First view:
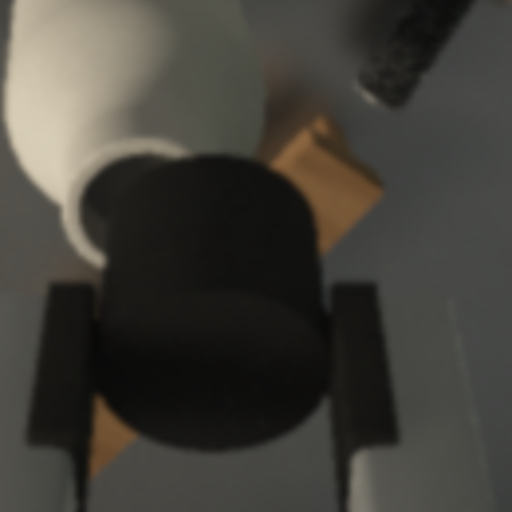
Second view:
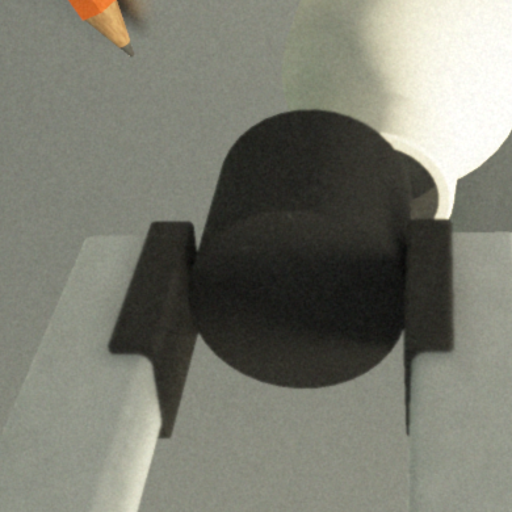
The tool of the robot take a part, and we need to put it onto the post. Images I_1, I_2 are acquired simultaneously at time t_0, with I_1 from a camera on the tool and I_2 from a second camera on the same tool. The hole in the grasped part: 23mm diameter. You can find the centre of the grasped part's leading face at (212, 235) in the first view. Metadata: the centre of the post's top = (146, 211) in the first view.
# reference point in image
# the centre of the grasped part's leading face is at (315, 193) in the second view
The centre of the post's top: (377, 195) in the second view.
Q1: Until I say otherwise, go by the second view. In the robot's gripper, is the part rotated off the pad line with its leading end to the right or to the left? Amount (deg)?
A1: 0°
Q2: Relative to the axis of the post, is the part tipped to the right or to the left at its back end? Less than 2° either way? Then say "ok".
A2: Right
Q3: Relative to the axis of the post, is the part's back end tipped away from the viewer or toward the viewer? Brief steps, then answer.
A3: Leading end at (315, 193)
20 mm back along its center line: (301, 278)
If it were straight, that would be at (287, 293)
The difference has a component of 16.4 px toward the viewer
At about 5.83 px/mm, that's 16.4 / 5.83 = 2.8 mm
Its back end leans asin(2.8 / 20) = 8° that way, so its leading end points away from the viewer
Final answer: Toward
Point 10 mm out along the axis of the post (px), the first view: (150, 254)
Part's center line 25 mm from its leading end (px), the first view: (212, 374)
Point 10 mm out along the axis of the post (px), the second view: (367, 242)
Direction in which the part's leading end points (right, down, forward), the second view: [0.02, -0.52, 0.85]
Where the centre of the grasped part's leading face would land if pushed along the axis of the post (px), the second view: (318, 180)
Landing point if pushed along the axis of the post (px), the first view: (210, 222)
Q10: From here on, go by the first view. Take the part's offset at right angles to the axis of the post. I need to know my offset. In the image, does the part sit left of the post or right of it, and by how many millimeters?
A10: Right of it, 7.8 mm
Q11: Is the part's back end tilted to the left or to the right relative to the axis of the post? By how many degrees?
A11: Left, 6°
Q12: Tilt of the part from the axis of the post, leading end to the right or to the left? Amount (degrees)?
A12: Right, 6°
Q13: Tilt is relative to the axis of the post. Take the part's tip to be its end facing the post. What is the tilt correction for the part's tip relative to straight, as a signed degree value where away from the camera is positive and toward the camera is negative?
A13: +6°
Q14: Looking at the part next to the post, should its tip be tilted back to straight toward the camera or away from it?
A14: Its tip should be tilted back away from the camera.
